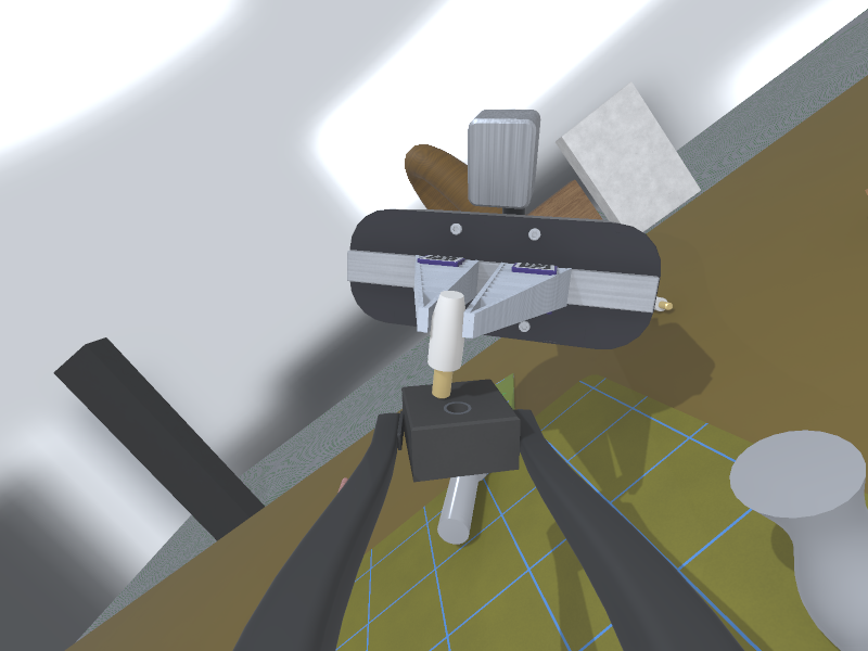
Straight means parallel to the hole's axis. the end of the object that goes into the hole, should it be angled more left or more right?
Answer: right
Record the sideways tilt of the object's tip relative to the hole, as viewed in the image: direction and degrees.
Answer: Left, 7°
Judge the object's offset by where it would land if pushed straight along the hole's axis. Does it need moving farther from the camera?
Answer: No.
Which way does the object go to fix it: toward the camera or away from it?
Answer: Toward the camera, 7.5 mm.
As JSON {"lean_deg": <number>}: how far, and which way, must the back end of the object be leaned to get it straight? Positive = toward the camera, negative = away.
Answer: {"lean_deg": -8}
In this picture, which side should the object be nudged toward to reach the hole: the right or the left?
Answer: It should be nudged toward the right.
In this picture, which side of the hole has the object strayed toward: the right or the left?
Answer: It has strayed toward the left.
